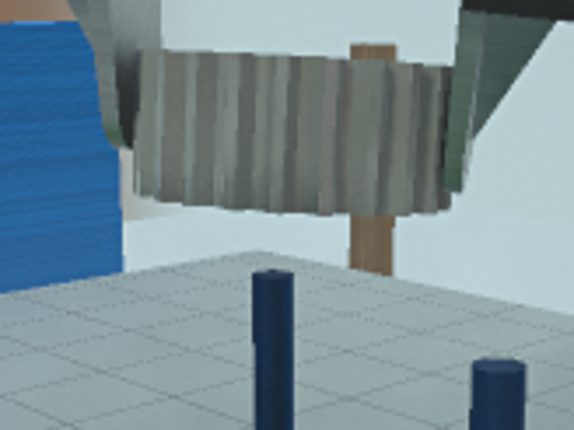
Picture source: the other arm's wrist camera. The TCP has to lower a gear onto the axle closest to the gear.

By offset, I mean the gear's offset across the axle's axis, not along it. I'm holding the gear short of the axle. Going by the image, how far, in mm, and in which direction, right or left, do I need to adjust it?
3.1 mm, left

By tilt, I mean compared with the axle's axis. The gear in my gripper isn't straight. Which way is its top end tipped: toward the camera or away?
Away from the camera.

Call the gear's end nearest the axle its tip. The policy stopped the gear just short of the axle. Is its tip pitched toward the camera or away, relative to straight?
Its tip is pitched toward the camera.

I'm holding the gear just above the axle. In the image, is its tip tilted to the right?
No
